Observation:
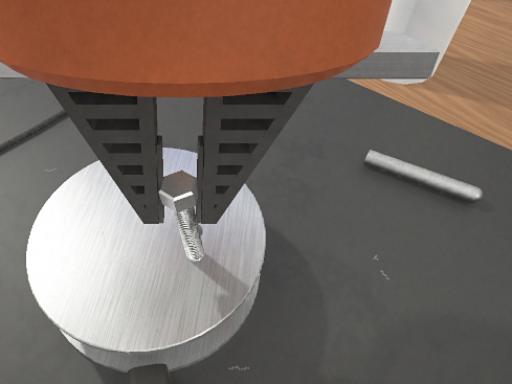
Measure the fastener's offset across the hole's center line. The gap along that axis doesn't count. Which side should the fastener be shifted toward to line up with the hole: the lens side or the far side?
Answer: the far side
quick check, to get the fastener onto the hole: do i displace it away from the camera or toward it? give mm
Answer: away from the camera, 10.1 mm
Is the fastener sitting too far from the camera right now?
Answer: No
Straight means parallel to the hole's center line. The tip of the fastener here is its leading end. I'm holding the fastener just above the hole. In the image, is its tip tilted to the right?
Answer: Yes
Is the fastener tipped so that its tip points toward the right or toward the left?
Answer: Its tip points toward the right.
